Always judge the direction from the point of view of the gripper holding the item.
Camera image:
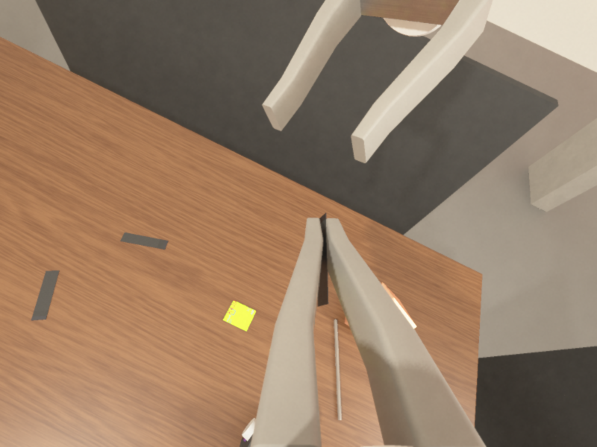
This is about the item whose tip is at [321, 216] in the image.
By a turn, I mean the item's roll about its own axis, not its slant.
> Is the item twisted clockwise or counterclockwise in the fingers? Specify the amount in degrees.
20 deg clockwise
